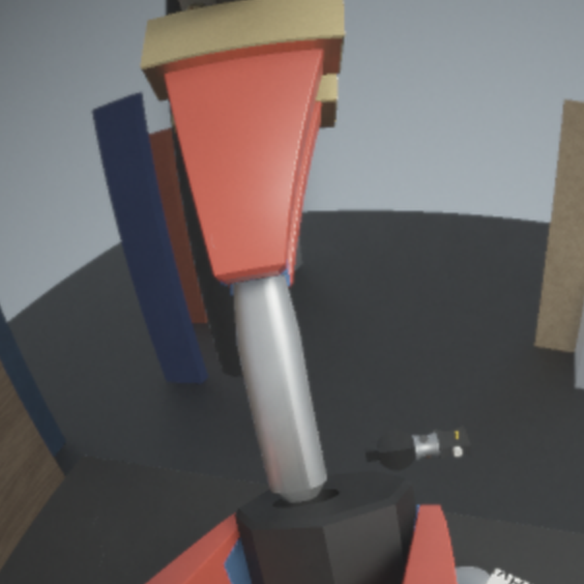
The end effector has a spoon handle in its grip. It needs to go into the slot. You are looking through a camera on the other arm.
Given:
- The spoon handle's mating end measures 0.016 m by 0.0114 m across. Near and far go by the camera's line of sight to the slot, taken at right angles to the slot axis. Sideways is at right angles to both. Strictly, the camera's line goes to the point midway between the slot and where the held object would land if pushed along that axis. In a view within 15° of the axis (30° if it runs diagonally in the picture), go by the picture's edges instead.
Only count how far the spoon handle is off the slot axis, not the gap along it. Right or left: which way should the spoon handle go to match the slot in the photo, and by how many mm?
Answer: Right, 1.1 mm
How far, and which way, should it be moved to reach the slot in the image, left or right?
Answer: 1.1 mm right
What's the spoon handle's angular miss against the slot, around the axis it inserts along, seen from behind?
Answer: 8 degrees clockwise
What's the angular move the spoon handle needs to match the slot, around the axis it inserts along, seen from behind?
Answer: 8 degrees counterclockwise
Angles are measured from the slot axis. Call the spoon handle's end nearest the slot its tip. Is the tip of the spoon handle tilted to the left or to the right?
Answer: The tip is tilted to the right.
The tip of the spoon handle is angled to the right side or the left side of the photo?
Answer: It is angled to the right side.
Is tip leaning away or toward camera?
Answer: away
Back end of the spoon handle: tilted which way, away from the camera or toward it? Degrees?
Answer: Toward the camera, 9°
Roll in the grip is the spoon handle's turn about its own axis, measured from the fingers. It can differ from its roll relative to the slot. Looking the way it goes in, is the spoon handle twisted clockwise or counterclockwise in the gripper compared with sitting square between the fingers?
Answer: It's twisted clockwise in the gripper.
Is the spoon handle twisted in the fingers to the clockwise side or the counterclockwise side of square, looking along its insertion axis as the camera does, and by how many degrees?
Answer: the clockwise side, 8 degrees
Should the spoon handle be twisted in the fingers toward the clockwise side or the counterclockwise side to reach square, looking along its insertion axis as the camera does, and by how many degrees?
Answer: the counterclockwise side, 8 degrees
